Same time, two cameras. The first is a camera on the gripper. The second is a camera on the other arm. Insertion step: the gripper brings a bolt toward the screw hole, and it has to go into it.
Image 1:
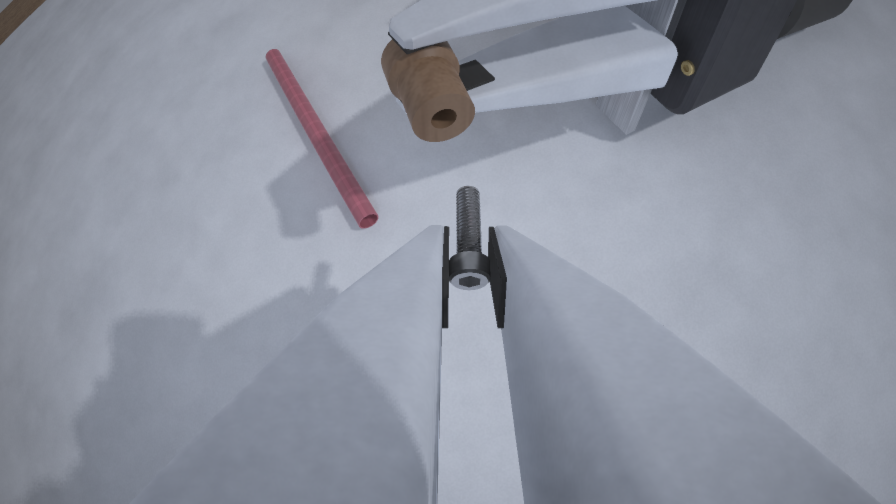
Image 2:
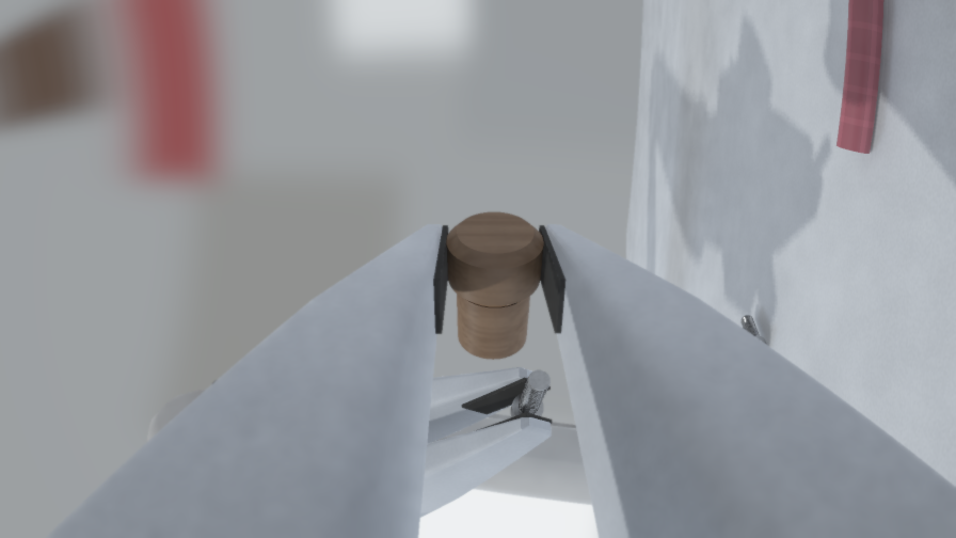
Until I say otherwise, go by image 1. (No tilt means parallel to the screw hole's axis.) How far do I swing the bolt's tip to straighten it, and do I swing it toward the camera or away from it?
8°, toward the camera
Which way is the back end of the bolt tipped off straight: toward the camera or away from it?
The back end is tipped toward the camera.
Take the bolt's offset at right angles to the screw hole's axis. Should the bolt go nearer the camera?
Yes
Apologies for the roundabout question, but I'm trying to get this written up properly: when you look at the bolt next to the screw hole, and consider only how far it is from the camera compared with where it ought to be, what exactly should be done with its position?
Move it closer to the camera
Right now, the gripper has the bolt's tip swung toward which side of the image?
Right
